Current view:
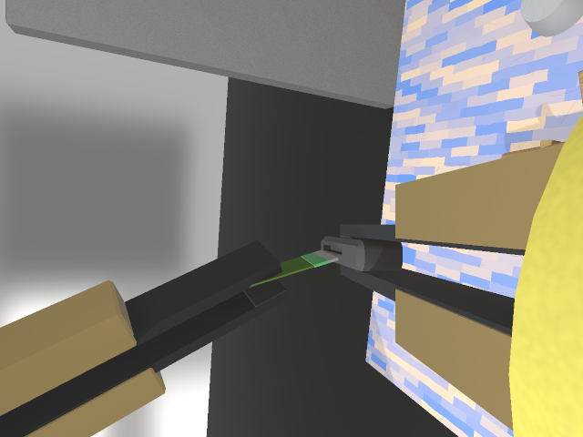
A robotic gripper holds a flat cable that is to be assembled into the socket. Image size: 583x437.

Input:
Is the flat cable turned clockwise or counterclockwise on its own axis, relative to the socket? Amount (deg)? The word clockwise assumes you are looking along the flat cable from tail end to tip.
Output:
Clockwise, 2 degrees

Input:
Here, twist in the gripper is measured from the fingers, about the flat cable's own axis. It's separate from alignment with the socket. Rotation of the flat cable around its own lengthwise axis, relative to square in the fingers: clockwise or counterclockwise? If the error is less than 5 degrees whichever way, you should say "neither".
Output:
Counterclockwise

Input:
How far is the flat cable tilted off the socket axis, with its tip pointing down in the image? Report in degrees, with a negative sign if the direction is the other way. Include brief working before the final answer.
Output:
Tip at x=329, y=254
10 mm back along its center line: x=307, y=261
If it were straight, that would be at x=306, y=255
The difference has a component of 6.4 px down in the image
At about 2.38 px/mm, that's 6.4 / 2.38 = 2.7 mm
Its tail end leans asin(2.7 / 10) = 16° that way, so its tip points up in the image
Answer: -16

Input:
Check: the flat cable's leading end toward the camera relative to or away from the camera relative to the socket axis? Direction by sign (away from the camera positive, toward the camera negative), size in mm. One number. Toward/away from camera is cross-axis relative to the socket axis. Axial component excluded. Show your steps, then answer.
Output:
Tip at x=329, y=254, socket at x=331, y=249
Gap along the axis ≈ 0.7 mm
Pushed straight in, it lands at x=330, y=254
Its miss has a component of 0.6 px away from the camera
Scale that way ≈ 0.7 px/mm
Offset = 0.6 / 0.7 = 0.9 mm
Answer: 0.9

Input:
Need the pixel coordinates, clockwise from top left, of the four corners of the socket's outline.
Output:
x=322, y=244, x=341, y=248, x=341, y=254, x=322, y=249

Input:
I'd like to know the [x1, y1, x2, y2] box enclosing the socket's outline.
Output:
[322, 244, 341, 254]
